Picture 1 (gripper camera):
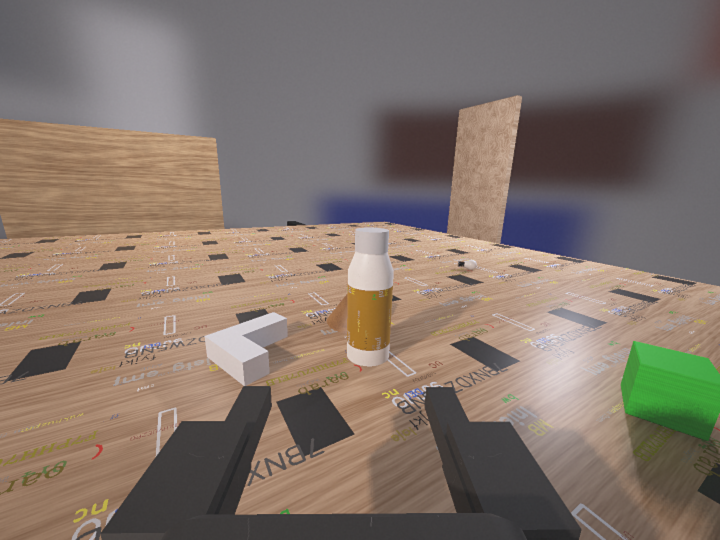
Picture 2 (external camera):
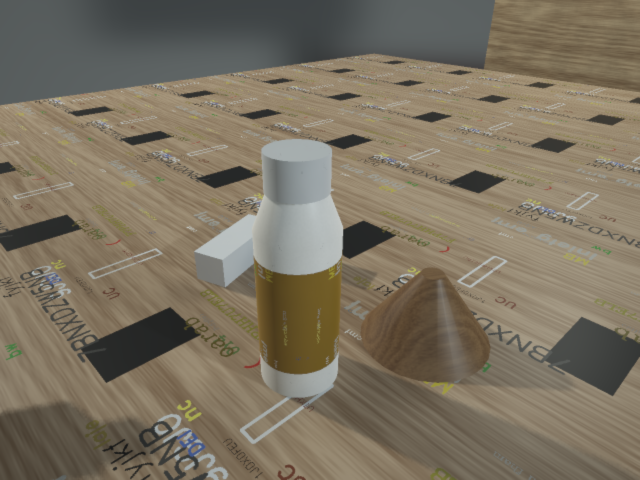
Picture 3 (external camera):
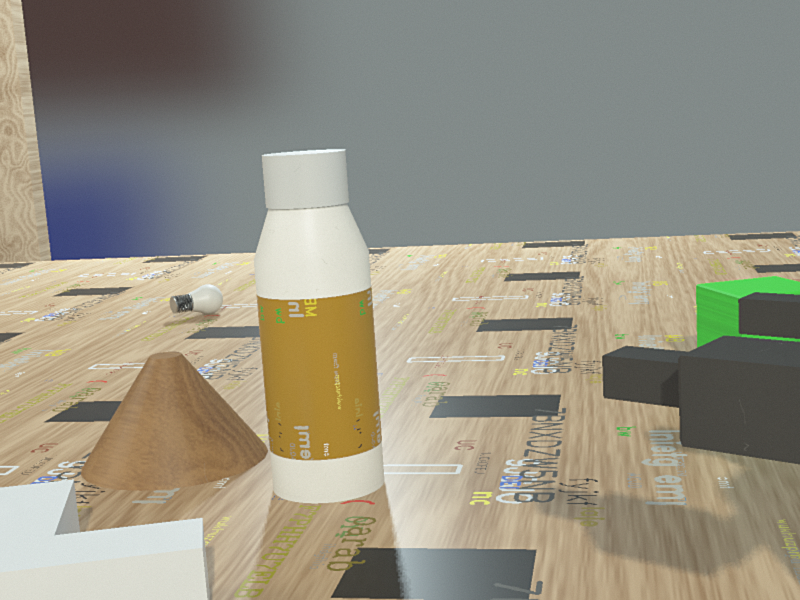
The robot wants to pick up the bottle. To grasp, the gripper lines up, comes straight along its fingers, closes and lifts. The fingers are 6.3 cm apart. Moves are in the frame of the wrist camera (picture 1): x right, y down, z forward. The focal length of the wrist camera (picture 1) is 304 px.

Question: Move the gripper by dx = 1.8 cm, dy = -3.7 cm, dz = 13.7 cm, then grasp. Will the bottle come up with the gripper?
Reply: Yes.

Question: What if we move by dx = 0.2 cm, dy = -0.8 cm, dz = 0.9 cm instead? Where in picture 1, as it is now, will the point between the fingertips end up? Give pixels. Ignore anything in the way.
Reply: (355, 369)

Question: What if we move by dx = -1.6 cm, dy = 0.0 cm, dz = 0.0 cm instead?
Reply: (310, 396)
